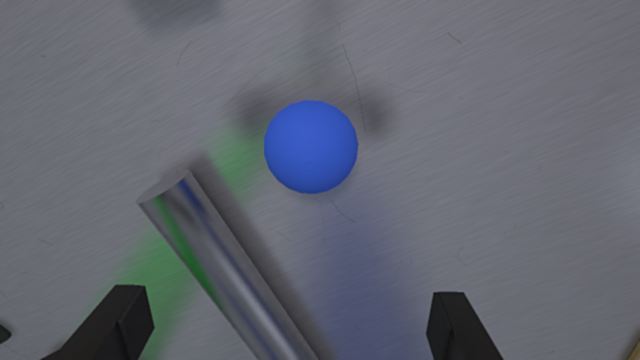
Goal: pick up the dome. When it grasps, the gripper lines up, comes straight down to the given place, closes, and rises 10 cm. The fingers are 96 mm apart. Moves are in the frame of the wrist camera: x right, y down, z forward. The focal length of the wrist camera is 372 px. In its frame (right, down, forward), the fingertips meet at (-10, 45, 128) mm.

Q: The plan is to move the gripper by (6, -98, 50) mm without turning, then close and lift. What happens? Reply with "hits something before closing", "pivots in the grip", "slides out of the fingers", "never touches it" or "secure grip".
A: never touches it

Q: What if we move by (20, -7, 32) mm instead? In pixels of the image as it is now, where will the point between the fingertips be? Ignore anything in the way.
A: (343, 267)

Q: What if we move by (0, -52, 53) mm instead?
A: (298, 164)

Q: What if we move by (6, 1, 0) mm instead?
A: (308, 311)
